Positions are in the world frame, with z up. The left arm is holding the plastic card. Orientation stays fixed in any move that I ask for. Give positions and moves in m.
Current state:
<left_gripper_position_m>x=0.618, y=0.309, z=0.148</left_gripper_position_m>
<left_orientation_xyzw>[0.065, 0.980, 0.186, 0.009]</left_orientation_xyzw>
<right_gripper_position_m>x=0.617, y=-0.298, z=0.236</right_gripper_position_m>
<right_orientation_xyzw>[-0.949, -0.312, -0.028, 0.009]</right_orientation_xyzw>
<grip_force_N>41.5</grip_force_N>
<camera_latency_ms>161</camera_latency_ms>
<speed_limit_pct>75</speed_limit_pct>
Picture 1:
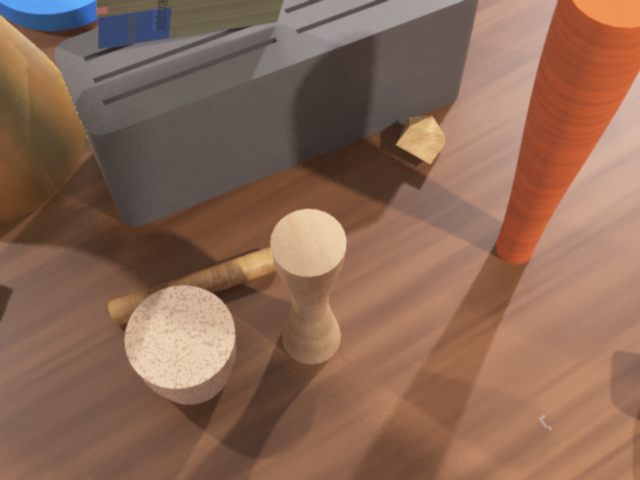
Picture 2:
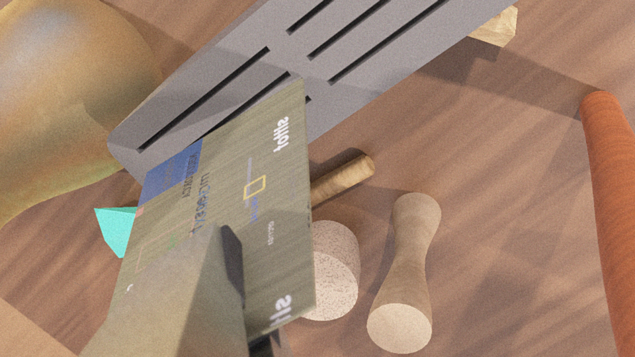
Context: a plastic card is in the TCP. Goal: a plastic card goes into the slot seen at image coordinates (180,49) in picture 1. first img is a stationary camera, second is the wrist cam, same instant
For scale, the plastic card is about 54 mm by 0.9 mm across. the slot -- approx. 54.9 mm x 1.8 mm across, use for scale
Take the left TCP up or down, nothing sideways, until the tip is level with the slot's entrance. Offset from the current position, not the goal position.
x=0.000, y=0.000, z=-0.005
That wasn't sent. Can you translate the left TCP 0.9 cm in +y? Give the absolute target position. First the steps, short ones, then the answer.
Now at x=0.618, y=0.309, z=0.148
Move by x=0.000, y=0.009, z=0.000
x: 0.618 + 0.000 = 0.618
y: 0.309 + 0.009 = 0.318
z: 0.148 + 0.000 = 0.148
=> x=0.618, y=0.318, z=0.148
